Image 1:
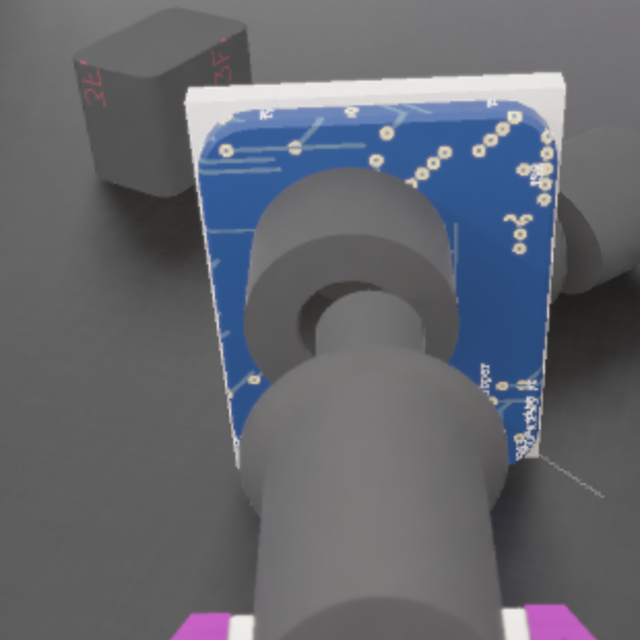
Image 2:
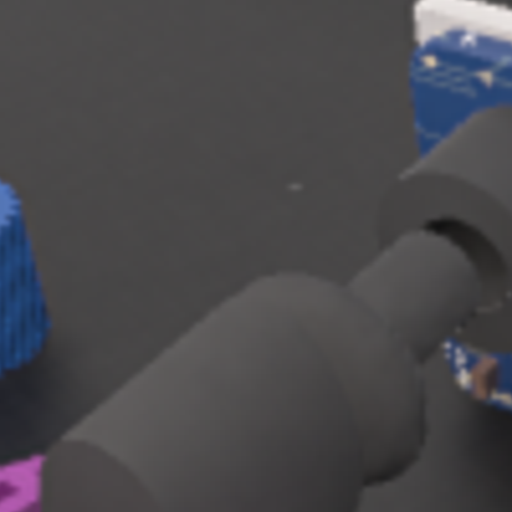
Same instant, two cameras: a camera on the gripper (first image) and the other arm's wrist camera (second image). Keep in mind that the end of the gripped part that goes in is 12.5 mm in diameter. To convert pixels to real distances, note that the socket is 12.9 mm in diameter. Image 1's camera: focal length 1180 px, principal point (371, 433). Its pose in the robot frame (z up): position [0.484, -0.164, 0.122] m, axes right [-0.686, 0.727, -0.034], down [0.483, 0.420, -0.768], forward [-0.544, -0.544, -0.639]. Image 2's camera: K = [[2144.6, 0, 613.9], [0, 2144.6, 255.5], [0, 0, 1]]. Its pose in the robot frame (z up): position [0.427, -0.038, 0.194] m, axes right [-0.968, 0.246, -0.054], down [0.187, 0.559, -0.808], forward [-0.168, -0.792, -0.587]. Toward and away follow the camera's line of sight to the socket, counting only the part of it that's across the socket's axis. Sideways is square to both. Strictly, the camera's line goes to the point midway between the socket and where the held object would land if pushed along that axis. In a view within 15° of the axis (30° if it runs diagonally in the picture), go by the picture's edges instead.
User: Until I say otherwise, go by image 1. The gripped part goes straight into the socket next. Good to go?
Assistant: No. Move the gripped part 2.1 mm left and 4.3 mm to the far side. Then guide it straight in.
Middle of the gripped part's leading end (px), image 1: (369, 334)
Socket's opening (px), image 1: (351, 328)
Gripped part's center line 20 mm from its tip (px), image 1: (373, 447)
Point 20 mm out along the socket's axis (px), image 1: (352, 433)
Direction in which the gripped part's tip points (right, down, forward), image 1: [-0.02, -0.64, 0.77]
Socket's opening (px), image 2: (463, 264)
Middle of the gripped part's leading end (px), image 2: (439, 274)
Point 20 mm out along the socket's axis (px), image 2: (365, 356)
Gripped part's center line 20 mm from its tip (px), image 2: (336, 369)
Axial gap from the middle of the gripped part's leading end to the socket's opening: 7.5 mm
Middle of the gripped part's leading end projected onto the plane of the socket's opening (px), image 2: (475, 241)
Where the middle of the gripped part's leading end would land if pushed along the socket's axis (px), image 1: (368, 298)
